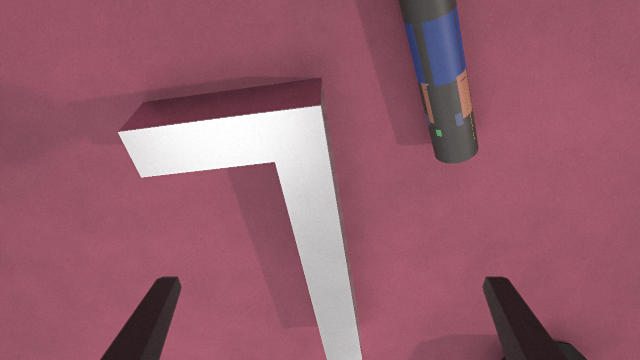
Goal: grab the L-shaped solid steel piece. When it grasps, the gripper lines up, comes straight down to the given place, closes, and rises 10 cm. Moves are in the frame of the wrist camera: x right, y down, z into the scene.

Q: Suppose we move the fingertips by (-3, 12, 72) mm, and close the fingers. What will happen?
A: The fingers miss it, and close on air.

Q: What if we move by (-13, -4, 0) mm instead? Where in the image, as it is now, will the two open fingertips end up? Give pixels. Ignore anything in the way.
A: (125, 262) and (428, 262)

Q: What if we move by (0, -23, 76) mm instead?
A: (242, 181) and (409, 180)

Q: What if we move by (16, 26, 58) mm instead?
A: (276, 310) and (464, 310)

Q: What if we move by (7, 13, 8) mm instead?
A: (216, 325) and (497, 325)

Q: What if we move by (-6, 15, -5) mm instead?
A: (146, 352) and (467, 354)

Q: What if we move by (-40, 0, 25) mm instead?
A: (74, 260) and (312, 259)

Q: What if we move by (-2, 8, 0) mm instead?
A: (173, 317) and (477, 317)

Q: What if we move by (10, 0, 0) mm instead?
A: (223, 282) and (530, 281)
